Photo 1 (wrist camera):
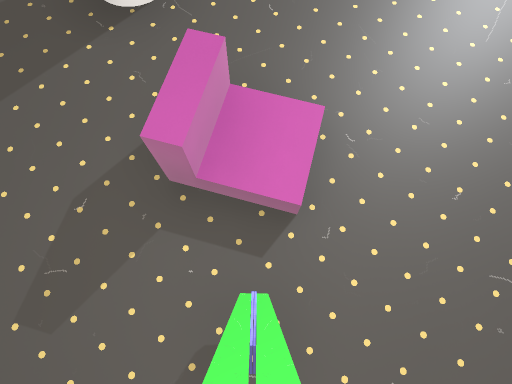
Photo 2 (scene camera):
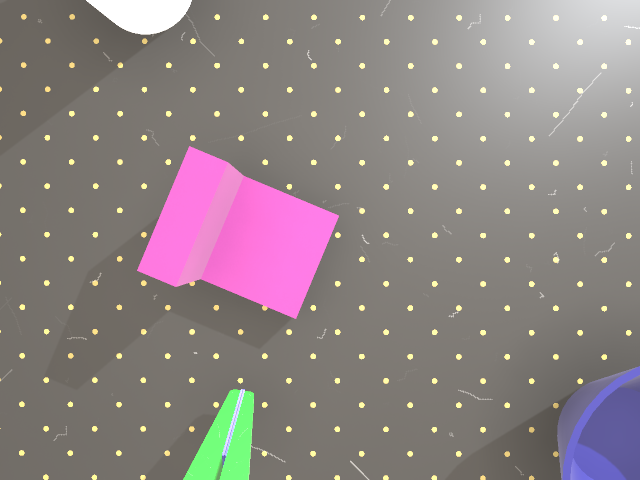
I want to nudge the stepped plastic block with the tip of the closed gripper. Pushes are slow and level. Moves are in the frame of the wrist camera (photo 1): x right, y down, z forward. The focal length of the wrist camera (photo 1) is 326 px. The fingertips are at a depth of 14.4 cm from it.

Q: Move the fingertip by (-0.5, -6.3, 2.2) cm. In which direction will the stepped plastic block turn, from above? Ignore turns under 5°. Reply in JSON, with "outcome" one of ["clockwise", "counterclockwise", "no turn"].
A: {"outcome": "counterclockwise"}

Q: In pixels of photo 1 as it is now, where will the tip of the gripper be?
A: (245, 164)

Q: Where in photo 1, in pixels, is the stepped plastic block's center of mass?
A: (229, 131)
